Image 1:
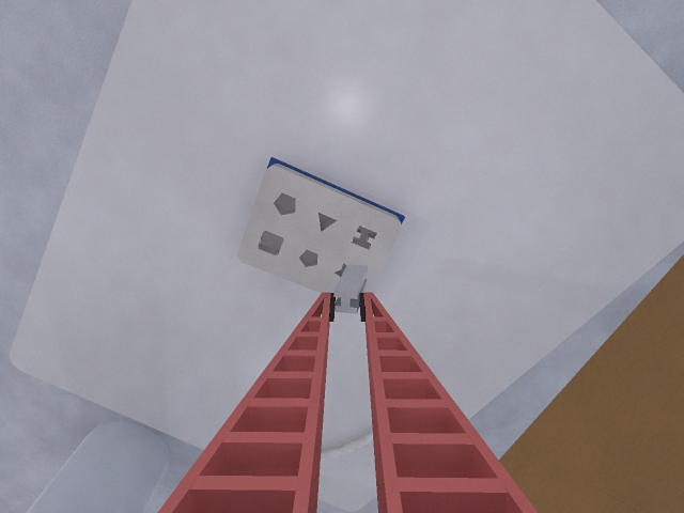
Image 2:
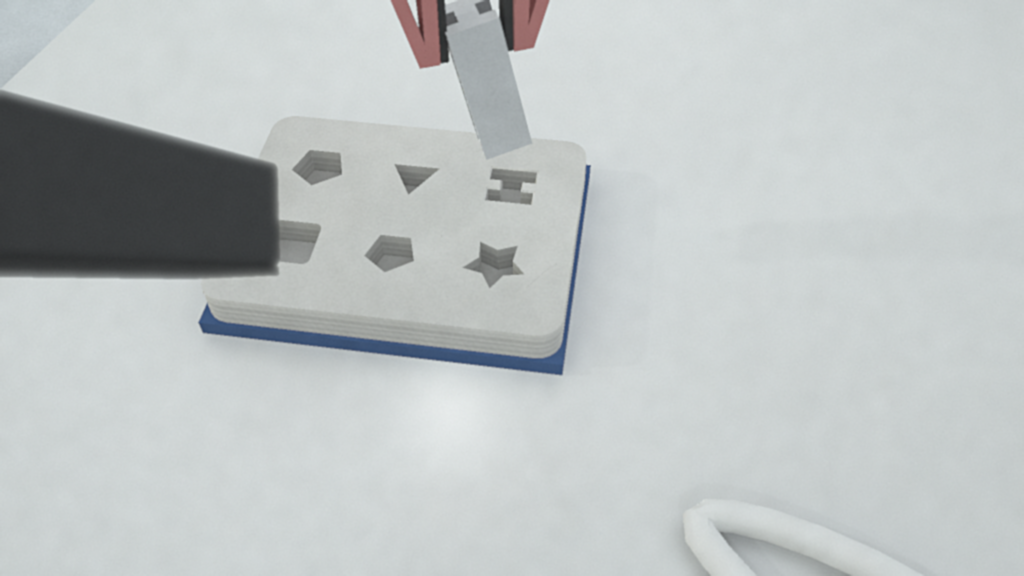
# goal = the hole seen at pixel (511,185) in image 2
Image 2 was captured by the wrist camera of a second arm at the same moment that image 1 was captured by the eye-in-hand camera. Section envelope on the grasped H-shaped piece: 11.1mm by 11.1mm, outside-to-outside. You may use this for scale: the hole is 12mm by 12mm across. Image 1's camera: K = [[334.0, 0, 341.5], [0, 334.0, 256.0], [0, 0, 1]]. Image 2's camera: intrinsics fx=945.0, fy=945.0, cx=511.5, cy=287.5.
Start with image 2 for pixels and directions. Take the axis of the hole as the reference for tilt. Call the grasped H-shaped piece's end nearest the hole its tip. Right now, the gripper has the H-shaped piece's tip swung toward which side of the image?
Right
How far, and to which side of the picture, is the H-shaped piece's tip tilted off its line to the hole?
11.8° to the right
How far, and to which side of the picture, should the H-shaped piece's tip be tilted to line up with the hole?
11.8° to the left
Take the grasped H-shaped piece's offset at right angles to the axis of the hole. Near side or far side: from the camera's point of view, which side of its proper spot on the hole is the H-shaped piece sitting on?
Near side
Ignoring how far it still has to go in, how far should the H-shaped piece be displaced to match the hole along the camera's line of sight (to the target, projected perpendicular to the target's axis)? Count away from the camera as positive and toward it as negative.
+12.0 mm
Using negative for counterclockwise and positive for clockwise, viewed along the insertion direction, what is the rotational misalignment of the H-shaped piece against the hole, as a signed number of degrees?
-24.3°
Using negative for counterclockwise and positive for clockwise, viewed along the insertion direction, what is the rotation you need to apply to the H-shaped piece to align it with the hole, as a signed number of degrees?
+24.3°
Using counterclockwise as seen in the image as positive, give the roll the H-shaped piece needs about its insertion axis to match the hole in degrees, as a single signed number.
-24.3
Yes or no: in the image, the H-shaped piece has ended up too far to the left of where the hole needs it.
Yes
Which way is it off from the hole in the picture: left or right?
Left
